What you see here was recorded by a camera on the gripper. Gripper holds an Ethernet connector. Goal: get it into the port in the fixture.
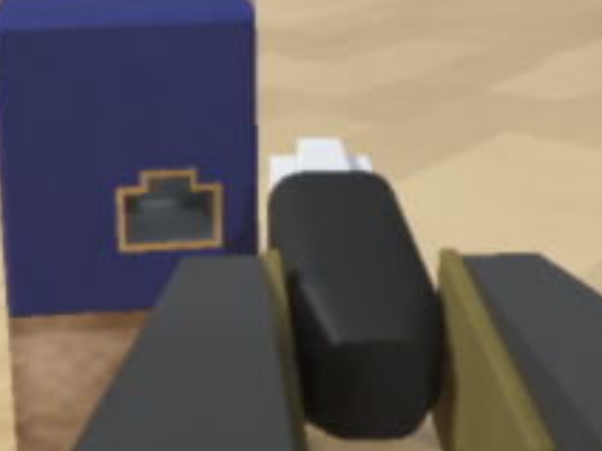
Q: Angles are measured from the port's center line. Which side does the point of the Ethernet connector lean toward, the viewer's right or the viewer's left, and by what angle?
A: The viewer's right, 5°
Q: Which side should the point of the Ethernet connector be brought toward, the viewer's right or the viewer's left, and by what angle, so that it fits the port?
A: The viewer's left, 5°
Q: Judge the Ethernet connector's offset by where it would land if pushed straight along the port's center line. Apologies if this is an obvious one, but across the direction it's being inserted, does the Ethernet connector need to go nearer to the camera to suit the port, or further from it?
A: further
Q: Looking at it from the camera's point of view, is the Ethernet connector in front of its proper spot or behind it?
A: front
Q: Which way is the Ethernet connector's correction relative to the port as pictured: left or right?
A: Left
